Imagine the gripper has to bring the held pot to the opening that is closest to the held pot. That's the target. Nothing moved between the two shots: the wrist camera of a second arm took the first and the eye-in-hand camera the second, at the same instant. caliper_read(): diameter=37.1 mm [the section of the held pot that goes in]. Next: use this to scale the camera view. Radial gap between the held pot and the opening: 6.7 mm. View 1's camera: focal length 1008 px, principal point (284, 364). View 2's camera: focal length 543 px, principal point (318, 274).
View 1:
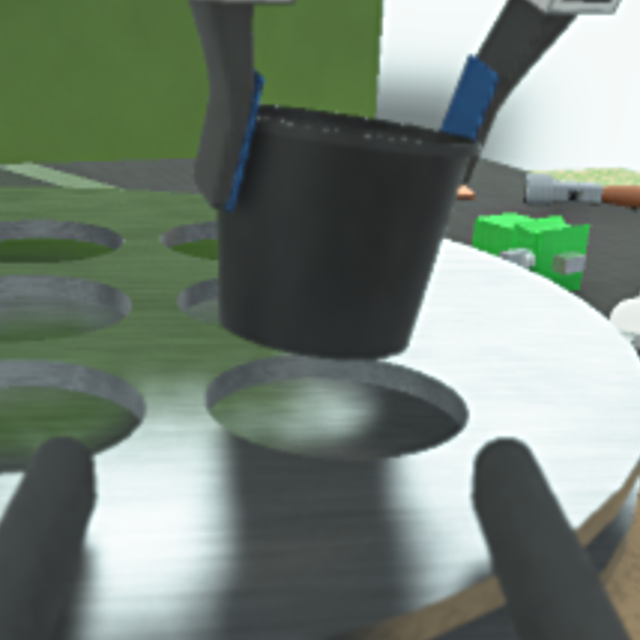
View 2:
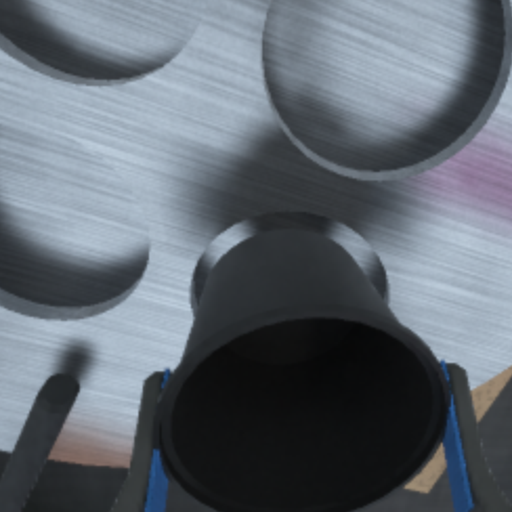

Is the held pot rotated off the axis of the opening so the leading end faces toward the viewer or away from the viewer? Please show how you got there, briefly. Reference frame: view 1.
If it were straight, the held pot would be seen about 71° from end-on
It's seen about 75° from end-on
Its back end leans 75 - 71 = 4° away from the viewer, so its leading end points toward the viewer
Answer: toward

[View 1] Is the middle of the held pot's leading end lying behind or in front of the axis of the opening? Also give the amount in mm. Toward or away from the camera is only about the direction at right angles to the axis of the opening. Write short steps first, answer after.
View 1: leading end at (313, 329), opening at (336, 400)
View 2: leading end at (285, 302), opening at (290, 302)
Let g be the gap along the axis, d the offset away from view 1's camera, and s the offset to the right in view 1
s ≈ -5.2 mm
In view 1 it looks 13.4 mm out along the axis: 0.92 g + 0.39 d + 0.01 s = 13.4
In view 2 it looks 0.0 mm out along the axis: 0.57 g - 0.7 d + 0.43 s = 0.0
Solving: g = 11.9 mm, d = 6.5 mm
Answer: behind, 6.5 mm

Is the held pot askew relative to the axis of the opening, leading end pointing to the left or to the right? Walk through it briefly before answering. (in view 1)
Leading end at (313, 329)
30 mm back along its center line: (337, 173)
If it were straight, that would be at (323, 174)
The difference has a component of 14.1 px to the right
At about 5.46 px/mm, that's 14.1 / 5.46 = 2.6 mm
Its back end leans asin(2.6 / 30) = 5° that way, so its leading end points to the left
Answer: left
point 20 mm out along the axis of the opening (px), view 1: (343, 300)
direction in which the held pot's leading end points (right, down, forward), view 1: [-0.14, 0.94, 0.30]
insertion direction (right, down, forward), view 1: [-0.05, 0.93, 0.36]
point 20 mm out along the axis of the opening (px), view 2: (289, 352)
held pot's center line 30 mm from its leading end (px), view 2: (300, 394)
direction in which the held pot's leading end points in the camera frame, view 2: [-0.14, -0.51, 0.85]
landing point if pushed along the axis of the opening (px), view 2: (286, 274)
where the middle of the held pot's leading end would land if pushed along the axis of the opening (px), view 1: (310, 386)
